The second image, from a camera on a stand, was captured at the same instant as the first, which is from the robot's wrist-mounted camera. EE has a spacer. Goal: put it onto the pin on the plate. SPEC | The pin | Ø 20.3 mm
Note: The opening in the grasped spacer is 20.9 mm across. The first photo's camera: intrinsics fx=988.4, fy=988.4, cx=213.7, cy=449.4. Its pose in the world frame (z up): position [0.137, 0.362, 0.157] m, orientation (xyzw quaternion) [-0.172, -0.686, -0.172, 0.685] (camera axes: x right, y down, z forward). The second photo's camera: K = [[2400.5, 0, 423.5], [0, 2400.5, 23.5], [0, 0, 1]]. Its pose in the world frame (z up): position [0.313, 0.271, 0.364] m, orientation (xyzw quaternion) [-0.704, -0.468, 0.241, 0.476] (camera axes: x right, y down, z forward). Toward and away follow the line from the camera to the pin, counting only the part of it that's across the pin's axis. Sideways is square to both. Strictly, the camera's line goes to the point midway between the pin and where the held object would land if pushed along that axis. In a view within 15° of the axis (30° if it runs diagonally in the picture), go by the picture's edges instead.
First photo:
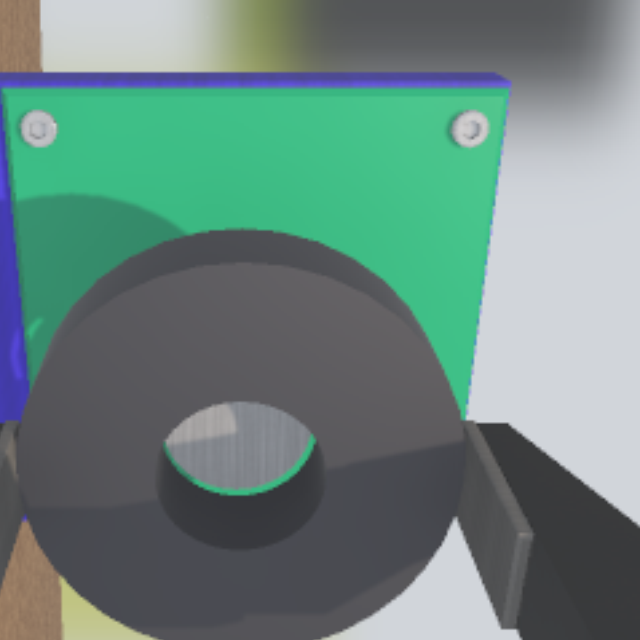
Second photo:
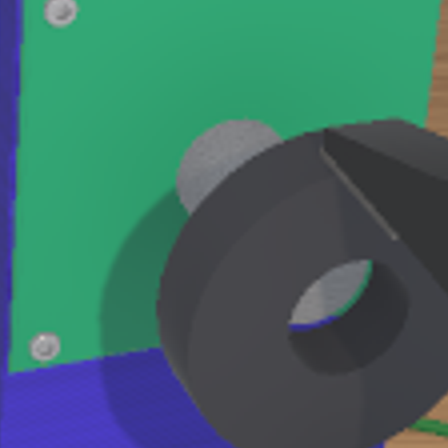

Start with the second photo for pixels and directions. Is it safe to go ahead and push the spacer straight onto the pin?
Yes. It's lined up and straight, so guide it straight on.
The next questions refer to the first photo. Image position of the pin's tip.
[237, 424]
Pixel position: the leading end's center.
[238, 428]
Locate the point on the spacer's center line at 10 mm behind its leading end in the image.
[240, 465]
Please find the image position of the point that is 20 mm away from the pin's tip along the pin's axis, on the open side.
[240, 501]
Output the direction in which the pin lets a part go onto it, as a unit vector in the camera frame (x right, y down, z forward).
[0.00, -0.47, 0.88]
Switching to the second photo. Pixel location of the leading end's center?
[314, 274]
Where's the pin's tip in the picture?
[311, 271]
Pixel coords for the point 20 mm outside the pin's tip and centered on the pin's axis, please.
[364, 337]
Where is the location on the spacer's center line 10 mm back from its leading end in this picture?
[340, 307]
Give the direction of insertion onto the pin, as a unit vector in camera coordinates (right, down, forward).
[-0.44, -0.43, 0.79]
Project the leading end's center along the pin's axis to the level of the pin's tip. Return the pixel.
[310, 270]
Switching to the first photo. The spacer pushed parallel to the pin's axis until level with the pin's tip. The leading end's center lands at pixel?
[238, 424]
